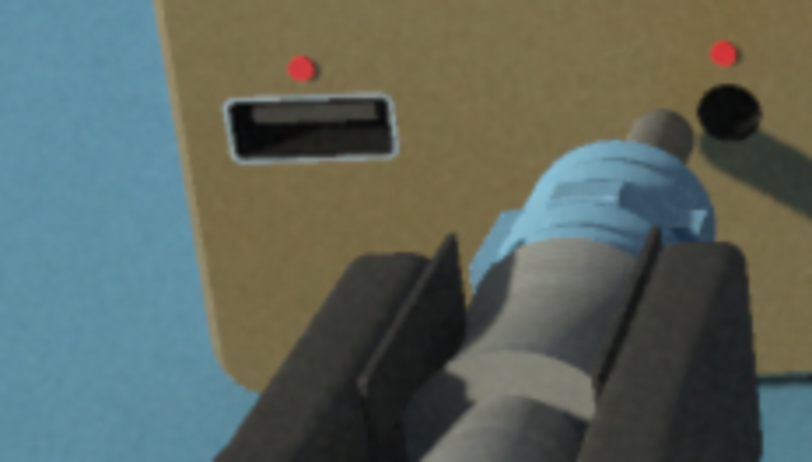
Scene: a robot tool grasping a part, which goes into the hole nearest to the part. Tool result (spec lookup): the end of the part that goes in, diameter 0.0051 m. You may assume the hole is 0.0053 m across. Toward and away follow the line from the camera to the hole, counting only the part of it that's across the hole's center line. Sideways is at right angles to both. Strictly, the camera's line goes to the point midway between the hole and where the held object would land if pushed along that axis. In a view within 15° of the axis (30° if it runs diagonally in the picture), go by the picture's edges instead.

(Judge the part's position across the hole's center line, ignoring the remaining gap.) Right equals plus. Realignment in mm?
4.1 mm
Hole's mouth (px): (729, 113)
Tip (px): (663, 136)
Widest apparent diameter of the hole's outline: 66 px
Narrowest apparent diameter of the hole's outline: 58 px
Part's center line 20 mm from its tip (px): (595, 280)
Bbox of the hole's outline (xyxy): [696, 83, 762, 142]
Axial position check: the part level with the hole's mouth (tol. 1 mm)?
No
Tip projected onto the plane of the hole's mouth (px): (674, 113)
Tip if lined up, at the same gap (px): (720, 136)
